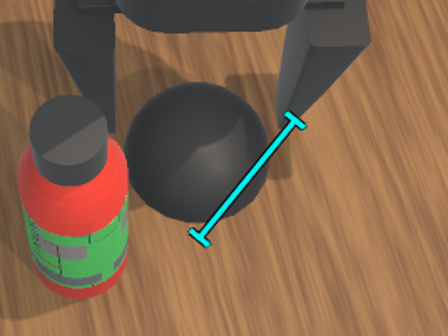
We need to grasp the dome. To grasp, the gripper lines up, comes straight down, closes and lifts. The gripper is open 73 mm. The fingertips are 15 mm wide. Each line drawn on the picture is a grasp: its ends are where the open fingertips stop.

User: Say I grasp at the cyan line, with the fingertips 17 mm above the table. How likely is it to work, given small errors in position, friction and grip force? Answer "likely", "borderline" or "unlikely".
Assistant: unlikely
